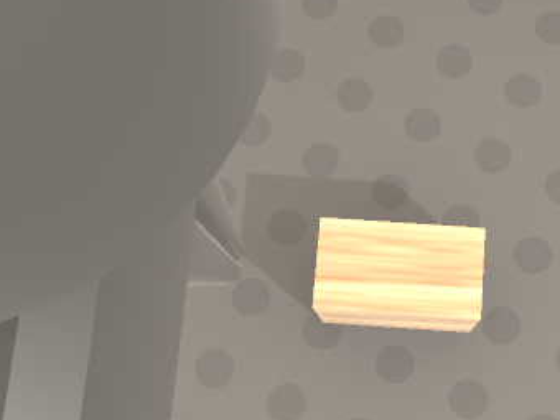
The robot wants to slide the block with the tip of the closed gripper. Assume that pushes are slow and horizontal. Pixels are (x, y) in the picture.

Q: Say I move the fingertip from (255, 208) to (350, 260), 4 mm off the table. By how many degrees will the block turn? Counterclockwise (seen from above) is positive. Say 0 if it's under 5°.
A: 0
